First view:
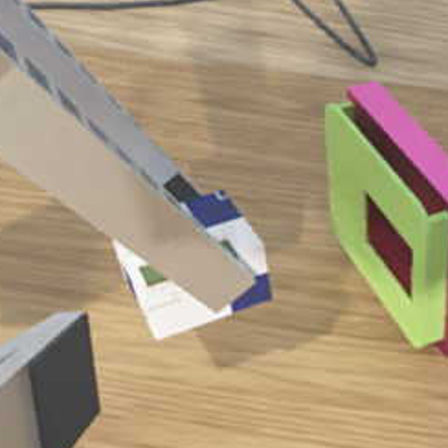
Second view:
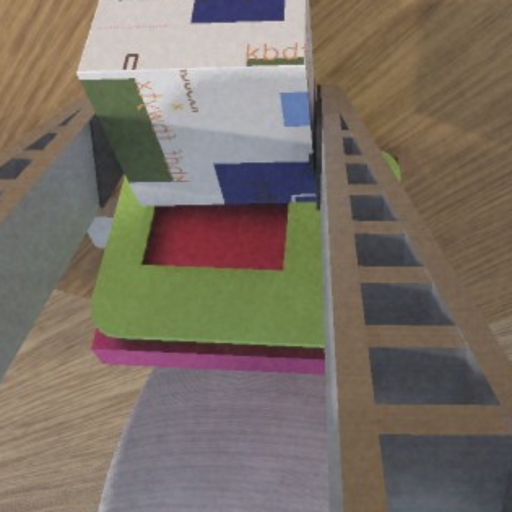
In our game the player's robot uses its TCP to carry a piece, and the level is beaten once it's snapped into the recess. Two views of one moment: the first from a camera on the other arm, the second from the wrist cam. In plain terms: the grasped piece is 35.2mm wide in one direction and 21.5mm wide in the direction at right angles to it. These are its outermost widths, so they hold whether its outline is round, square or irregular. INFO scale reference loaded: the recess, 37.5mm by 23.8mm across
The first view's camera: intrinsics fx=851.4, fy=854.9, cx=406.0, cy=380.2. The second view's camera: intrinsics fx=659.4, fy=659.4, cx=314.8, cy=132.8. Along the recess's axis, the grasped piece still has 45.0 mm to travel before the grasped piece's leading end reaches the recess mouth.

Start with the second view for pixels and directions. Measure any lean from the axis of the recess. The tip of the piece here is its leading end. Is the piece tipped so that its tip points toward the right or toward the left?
Its tip points toward the right.
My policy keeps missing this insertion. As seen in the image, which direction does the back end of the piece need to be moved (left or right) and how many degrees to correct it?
Right, 2 degrees
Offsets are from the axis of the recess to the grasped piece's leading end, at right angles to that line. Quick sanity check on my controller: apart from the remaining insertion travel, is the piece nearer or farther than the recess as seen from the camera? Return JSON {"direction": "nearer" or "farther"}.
{"direction": "nearer"}
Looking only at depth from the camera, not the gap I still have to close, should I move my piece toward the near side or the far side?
Toward the far side.
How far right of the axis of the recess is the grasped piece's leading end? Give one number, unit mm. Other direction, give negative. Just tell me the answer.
6.6
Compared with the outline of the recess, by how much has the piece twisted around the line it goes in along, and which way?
Anticlockwise, 3°.
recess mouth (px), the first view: (385, 246)
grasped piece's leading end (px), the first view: (247, 243)
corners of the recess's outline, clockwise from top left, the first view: (361, 188), (410, 250), (409, 305), (363, 243)
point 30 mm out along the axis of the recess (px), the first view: (304, 271)
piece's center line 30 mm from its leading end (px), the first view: (158, 272)
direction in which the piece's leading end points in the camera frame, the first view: [0.88, -0.35, 0.33]
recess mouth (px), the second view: (217, 225)
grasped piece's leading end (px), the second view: (232, 160)
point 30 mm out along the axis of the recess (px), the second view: (201, 162)
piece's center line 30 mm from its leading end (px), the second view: (207, 58)
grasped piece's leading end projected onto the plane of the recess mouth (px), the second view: (250, 259)
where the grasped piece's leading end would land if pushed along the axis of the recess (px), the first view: (372, 207)
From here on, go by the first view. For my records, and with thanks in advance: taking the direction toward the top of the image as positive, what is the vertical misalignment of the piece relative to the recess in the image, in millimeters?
+13.9 mm
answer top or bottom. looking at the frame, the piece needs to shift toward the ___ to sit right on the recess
bottom
